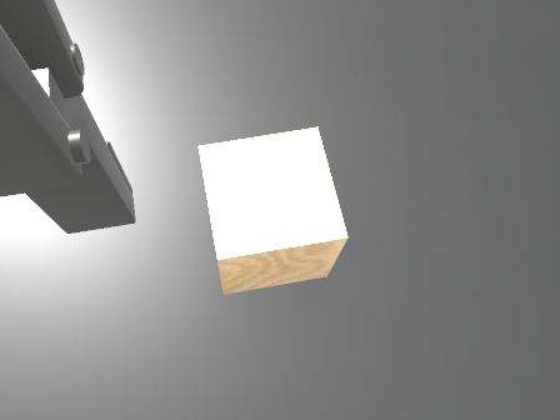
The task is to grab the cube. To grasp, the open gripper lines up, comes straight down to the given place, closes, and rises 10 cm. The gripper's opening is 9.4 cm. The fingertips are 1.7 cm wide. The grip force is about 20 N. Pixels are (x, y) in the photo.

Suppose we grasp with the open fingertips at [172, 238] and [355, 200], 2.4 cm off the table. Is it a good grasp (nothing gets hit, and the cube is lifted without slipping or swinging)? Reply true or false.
true
